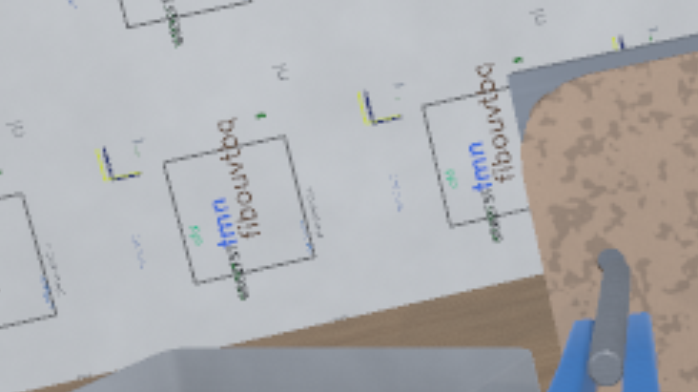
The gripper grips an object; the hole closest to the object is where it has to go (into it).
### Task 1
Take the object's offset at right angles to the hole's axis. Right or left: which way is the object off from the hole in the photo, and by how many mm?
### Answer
Right, 1 mm
